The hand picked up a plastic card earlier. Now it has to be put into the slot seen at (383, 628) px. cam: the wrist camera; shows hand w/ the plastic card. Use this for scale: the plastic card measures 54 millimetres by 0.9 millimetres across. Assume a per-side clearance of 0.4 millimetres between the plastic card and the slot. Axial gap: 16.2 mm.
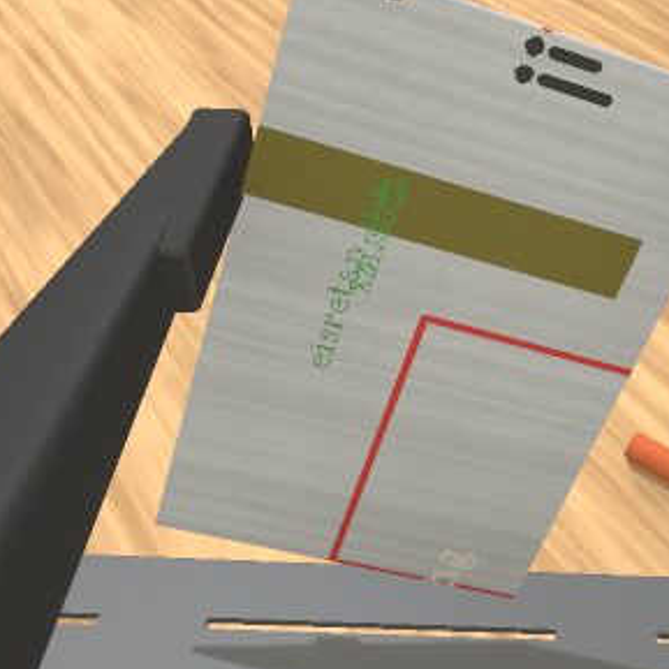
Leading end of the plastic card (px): (341, 561)
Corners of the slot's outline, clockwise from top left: (211, 617), (552, 629), (552, 639), (208, 628)
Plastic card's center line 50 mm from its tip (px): (447, 292)
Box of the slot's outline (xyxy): [208, 617, 552, 639]
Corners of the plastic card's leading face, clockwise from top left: (166, 522), (504, 592), (505, 597), (164, 527)
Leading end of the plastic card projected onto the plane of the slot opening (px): (343, 621)
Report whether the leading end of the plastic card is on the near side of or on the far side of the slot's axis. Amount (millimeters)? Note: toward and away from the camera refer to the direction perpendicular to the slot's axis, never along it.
Far side, 2 mm
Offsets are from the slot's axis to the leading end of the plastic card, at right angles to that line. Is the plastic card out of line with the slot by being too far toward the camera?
No
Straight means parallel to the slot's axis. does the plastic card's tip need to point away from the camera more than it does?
yes
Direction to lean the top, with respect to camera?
Toward the camera.
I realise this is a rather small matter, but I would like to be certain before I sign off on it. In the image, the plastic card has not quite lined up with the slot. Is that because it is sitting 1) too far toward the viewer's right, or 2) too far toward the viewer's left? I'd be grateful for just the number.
2
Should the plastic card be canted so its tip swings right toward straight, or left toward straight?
Right
